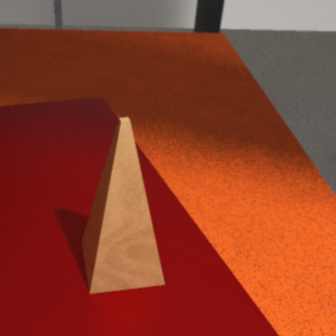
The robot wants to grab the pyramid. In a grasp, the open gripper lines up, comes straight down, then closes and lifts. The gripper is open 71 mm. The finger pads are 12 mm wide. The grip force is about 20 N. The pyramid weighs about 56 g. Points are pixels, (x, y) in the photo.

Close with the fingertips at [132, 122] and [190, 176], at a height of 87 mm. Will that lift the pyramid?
No.
